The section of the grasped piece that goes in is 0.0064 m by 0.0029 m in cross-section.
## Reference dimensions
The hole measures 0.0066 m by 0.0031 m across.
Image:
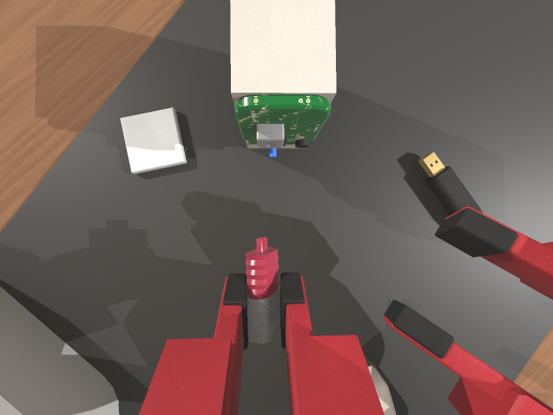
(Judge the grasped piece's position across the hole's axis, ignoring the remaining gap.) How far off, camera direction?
4.1 mm too close to the camera.
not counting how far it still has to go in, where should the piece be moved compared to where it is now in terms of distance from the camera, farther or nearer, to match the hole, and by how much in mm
farther, 4.1 mm
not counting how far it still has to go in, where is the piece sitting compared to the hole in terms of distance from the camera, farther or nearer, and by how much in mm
nearer, 4.1 mm
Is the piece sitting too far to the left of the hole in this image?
Yes
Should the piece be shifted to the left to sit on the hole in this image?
No
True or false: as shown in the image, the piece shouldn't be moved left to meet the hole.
True
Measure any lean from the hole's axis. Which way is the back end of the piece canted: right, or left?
It's canted right.
